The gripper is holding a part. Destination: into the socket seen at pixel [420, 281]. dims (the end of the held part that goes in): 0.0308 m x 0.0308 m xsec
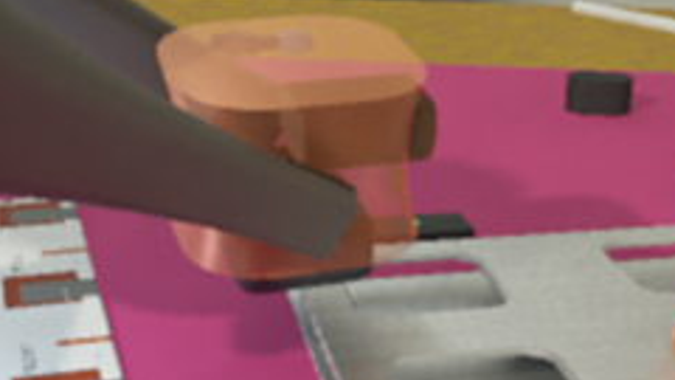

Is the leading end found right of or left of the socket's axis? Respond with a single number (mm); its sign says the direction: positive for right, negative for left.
-30
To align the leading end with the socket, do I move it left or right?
Right
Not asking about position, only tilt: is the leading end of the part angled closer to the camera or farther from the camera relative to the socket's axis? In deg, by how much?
9.6° farther
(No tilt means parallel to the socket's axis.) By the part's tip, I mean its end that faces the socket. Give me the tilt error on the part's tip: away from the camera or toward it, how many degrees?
Away from the camera, 9.6°
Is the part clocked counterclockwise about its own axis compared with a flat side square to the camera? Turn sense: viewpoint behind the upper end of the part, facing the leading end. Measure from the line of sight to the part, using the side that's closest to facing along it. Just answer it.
Yes
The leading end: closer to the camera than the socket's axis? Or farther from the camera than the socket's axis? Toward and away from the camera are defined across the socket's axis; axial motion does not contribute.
Closer
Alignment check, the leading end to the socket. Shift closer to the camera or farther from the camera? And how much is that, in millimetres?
7 mm farther
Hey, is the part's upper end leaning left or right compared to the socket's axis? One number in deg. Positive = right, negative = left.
1.8
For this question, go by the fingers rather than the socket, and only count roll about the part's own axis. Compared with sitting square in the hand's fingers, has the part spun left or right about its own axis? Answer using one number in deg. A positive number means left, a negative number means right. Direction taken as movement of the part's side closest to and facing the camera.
-0.7
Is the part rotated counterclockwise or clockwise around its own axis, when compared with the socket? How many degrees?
6.7° counterclockwise
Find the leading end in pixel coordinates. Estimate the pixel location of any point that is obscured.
(292,255)
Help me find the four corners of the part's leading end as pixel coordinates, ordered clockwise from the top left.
(214,232), (335,218), (373,279), (244,297)
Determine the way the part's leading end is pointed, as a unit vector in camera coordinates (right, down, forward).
[-0.06, 0.81, 0.59]
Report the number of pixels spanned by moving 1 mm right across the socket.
4.2
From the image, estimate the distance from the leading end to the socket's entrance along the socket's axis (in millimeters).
9
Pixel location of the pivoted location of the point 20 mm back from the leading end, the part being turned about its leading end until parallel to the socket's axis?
(289,169)
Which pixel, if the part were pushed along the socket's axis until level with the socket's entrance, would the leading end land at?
(293,292)
